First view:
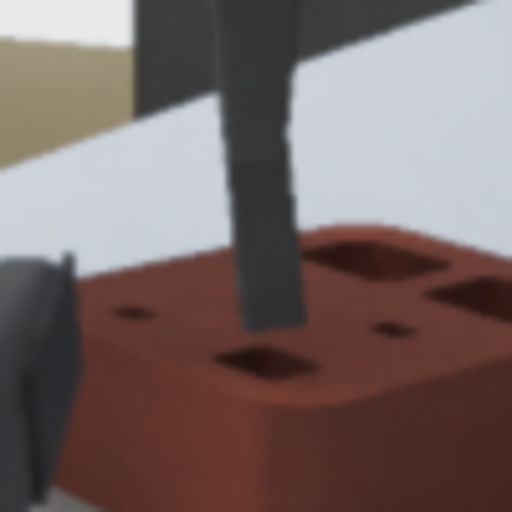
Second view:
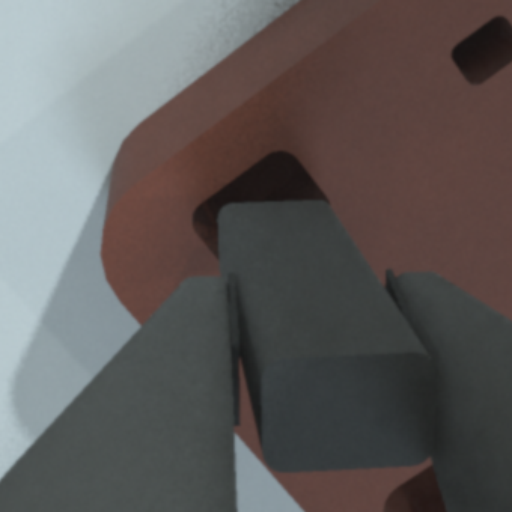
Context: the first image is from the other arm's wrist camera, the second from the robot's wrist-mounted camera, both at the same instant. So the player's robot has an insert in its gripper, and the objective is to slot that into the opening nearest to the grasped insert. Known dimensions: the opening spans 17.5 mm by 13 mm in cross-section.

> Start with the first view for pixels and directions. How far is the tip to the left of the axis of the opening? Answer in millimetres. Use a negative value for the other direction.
-1.1

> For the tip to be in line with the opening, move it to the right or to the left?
Left

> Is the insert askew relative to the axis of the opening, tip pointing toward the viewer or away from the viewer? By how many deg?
Toward, 1.5 degrees

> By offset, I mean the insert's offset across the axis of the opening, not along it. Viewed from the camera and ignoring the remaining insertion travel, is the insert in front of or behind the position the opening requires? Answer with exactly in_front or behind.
behind

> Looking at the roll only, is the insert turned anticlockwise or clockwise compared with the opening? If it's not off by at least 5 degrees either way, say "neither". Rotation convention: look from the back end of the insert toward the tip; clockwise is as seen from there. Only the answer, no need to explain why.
Clockwise

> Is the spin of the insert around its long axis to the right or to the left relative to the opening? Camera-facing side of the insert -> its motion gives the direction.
Left

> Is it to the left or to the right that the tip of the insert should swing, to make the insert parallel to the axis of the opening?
Left

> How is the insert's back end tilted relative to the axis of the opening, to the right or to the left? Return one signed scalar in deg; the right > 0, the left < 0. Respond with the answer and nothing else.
-5.8

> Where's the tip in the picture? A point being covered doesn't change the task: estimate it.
(272, 318)

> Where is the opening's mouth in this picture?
(266, 362)

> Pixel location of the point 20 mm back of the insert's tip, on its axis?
(261, 202)

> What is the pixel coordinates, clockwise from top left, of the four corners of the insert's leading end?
(238, 310), (300, 303), (308, 326), (243, 334)

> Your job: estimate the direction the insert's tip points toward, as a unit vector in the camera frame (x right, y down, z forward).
[0.08, 0.97, 0.25]

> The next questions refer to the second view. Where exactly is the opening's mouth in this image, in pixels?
(261, 215)

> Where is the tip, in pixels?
(275, 241)

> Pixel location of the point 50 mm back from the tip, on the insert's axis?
(333, 377)

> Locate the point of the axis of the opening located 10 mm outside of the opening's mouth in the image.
(266, 240)

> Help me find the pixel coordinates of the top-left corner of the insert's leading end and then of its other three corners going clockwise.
(217, 203), (333, 199), (332, 278), (219, 282)

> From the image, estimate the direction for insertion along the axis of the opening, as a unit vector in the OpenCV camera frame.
[-0.04, -0.39, 0.92]

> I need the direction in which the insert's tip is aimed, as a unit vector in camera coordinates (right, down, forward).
[-0.07, -0.30, 0.95]

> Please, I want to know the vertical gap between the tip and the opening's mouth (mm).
7.3 mm

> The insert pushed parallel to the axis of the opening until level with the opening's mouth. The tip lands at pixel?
(271, 222)

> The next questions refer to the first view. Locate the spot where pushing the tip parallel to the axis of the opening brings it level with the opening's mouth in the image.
(272, 359)

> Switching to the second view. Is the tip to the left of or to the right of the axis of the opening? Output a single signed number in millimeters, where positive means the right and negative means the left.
1.2
